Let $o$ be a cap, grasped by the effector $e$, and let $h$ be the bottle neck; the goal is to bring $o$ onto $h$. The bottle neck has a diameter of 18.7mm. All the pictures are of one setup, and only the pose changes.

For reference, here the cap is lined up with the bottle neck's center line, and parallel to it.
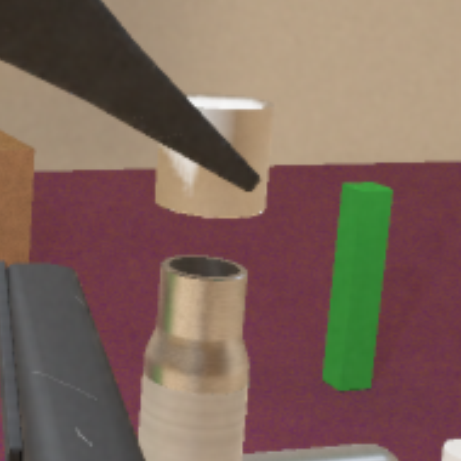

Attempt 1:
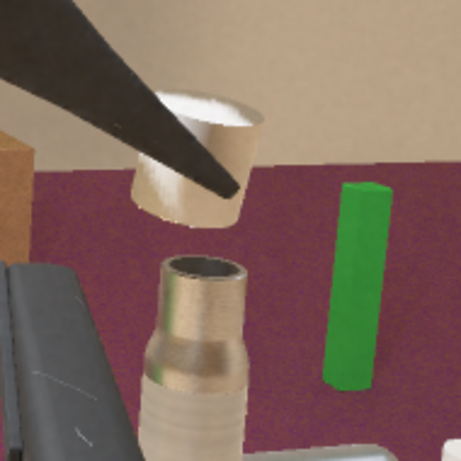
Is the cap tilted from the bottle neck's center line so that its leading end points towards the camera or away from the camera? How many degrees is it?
6.7° away
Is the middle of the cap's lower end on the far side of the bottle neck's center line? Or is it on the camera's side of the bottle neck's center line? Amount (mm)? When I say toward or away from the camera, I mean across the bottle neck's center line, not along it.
1.6 mm to the camera's side
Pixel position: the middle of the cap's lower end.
(183, 206)
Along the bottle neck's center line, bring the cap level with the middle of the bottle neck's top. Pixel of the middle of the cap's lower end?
(178, 266)
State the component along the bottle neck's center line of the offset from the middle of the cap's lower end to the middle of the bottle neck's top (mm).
13.6

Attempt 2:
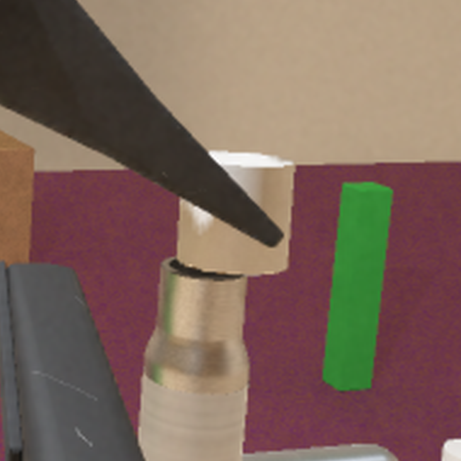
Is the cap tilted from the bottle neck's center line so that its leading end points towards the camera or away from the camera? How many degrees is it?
3.7° towards
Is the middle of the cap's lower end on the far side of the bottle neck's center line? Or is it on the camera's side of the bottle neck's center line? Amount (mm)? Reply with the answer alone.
0.2 mm to the camera's side
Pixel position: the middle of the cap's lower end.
(231, 263)
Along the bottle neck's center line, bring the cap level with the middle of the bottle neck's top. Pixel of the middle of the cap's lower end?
(230, 269)
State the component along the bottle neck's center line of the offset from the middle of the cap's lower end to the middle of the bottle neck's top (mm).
1.5

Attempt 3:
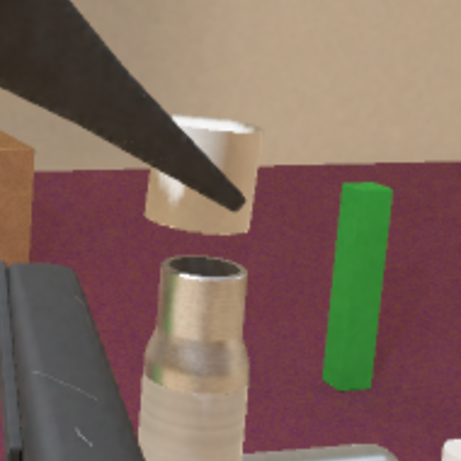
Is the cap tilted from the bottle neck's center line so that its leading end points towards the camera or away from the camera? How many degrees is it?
1.9° towards
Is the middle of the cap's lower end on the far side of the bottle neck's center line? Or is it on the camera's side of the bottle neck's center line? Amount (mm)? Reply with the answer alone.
10.7 mm to the far side
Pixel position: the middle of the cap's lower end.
(196, 222)
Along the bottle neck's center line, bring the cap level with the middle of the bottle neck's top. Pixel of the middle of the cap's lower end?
(193, 253)
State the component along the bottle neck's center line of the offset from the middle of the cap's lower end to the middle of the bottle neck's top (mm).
7.4

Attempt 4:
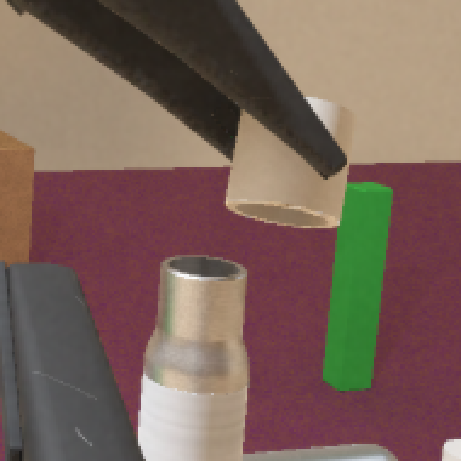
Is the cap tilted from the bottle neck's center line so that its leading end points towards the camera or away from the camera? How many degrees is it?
23.1° towards
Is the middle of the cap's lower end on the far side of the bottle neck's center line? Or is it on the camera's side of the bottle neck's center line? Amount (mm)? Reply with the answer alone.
5.1 mm to the camera's side
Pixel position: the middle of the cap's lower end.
(281, 215)
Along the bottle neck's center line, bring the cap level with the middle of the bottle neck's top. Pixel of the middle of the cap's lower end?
(275, 280)
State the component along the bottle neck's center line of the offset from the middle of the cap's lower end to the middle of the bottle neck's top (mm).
14.4

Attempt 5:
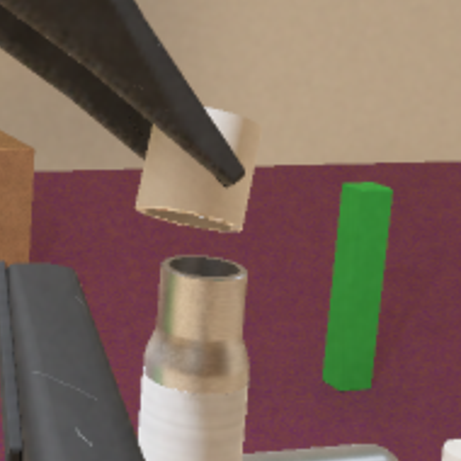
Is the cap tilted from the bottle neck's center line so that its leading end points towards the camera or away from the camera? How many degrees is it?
20.7° towards
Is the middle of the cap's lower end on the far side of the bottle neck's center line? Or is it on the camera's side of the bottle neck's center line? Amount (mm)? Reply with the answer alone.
1.1 mm to the far side
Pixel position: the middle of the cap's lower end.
(187, 219)
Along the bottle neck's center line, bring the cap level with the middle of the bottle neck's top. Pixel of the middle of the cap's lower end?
(184, 263)
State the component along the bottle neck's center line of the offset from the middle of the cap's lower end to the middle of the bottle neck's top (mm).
10.1

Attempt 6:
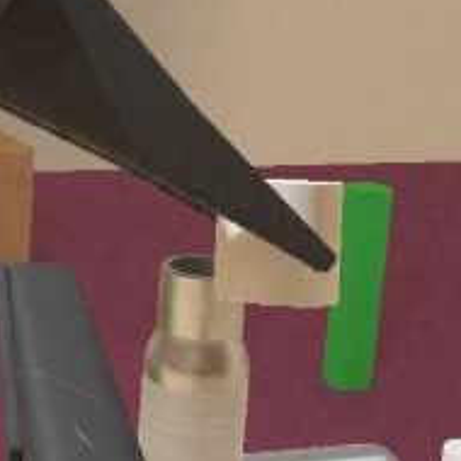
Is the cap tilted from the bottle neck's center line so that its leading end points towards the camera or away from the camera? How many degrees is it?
10.1° towards
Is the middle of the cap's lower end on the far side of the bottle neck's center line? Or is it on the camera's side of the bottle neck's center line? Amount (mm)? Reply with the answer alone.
25.3 mm to the camera's side
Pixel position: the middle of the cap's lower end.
(274, 298)
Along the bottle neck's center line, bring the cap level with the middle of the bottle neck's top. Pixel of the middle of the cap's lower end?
(273, 308)
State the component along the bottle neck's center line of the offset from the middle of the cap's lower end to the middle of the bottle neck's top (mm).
2.2

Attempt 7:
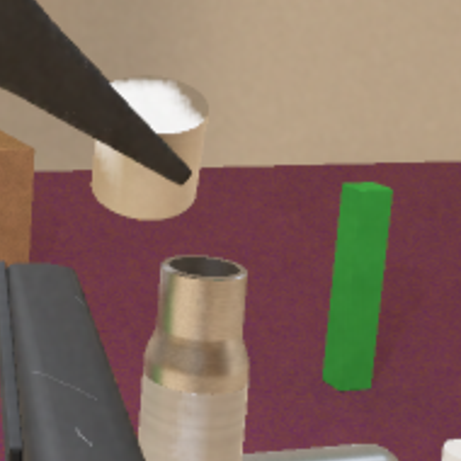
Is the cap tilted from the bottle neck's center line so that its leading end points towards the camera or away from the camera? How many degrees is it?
23.7° away
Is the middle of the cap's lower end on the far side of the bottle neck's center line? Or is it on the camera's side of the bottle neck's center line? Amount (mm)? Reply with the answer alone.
8.3 mm to the far side
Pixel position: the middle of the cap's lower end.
(143, 189)
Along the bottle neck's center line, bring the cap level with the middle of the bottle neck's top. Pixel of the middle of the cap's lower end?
(138, 250)
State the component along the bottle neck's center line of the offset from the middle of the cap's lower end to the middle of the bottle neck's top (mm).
14.6
